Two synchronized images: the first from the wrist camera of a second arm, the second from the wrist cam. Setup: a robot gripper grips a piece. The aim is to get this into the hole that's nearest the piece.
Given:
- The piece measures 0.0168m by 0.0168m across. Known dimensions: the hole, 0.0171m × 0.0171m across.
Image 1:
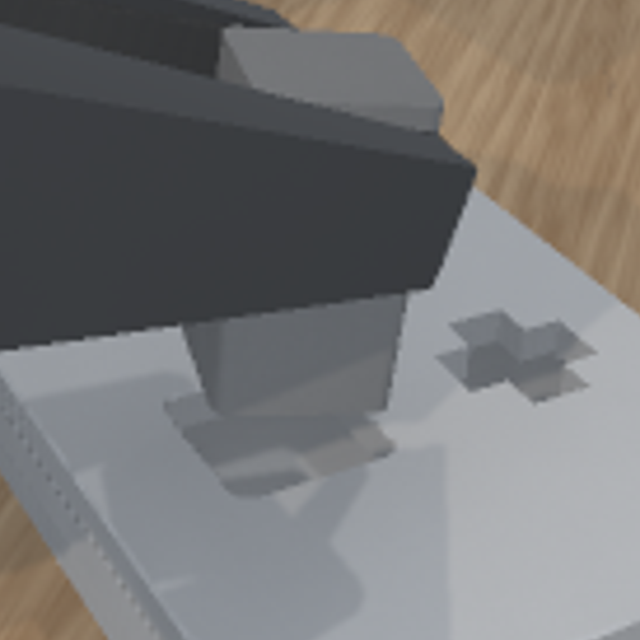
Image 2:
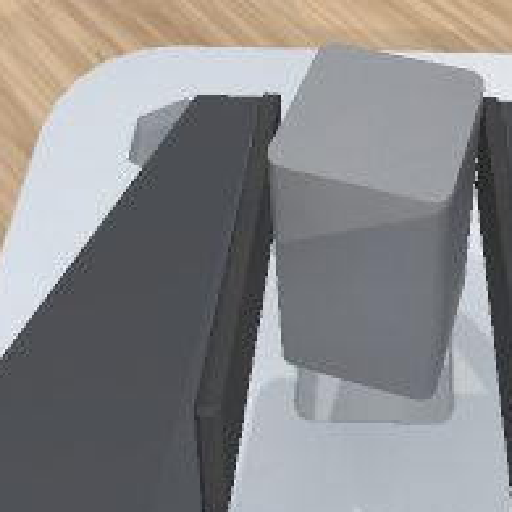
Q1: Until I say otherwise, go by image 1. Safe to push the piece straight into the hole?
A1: No. Tilt the piece's top 5 degrees left and 3 degrees closer to the camera, pivoting on its bottom. Twist it 15 degrees counterclockwise, as seen from its top. Then slide it straight in.

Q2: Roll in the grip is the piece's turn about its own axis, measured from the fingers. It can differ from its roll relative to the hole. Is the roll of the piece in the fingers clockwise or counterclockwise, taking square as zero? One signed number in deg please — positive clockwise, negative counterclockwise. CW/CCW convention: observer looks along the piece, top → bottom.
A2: 15
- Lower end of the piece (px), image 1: x=282, y=365
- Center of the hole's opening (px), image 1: x=278, y=425
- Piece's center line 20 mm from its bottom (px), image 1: x=313, y=173
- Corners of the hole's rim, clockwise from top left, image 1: x=158, y=400, x=313, y=358, x=401, y=450, x=239, y=501
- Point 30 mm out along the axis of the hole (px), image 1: x=294, y=145
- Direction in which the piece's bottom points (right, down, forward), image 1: [-0.17, 0.92, 0.35]
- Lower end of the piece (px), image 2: x=376, y=313
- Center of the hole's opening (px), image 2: x=375, y=343
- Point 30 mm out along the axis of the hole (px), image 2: x=378, y=191
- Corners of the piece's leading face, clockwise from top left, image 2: x=328, y=235, x=468, y=269, x=432, y=404, x=277, y=361
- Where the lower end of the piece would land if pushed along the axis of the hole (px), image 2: x=376, y=343
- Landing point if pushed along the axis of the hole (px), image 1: x=279, y=425
